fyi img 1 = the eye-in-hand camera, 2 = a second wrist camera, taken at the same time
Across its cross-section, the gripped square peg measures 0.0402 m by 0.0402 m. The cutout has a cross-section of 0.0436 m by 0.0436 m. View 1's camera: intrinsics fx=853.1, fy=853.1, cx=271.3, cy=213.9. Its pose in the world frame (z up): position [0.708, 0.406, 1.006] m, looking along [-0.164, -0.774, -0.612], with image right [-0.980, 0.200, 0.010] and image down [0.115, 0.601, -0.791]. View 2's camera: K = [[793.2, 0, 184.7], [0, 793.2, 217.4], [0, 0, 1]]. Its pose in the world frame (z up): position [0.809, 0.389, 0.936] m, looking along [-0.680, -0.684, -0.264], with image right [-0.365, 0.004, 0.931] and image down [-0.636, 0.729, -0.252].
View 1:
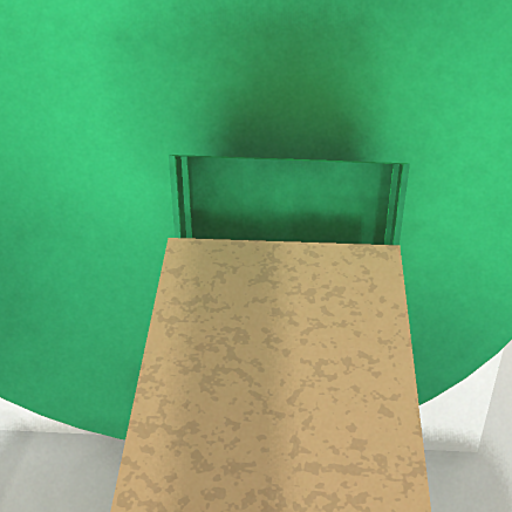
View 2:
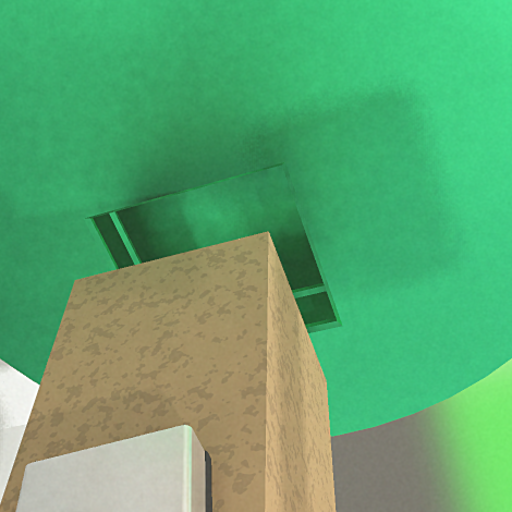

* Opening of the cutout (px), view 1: (286,251)
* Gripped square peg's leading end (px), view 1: (281,323)
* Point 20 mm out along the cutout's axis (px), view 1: (282,320)
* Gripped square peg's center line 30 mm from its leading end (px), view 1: (275,457)
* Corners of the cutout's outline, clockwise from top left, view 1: (173,159), (404,167), (383,330), (185,322)
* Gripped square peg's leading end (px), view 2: (204,331)
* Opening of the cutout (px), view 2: (216,273)
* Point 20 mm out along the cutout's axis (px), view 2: (211,333)
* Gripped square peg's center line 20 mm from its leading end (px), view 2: (196,405)
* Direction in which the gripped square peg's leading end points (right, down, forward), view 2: [0.09, -0.56, 0.82]
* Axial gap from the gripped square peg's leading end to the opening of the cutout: 19.1 mm
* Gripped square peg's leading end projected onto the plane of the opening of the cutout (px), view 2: (209,275)
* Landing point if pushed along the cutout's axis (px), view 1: (285,257)
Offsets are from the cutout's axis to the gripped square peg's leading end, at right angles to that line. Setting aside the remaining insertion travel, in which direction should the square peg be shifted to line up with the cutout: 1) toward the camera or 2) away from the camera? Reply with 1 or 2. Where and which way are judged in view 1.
1
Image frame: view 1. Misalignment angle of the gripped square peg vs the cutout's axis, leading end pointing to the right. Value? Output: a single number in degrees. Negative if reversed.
-1
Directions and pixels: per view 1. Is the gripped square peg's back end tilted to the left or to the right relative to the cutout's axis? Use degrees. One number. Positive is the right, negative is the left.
1
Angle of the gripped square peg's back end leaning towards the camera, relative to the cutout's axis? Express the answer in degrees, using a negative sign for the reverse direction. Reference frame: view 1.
-1
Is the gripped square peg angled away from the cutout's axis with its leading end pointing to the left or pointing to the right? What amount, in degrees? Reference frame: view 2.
0°
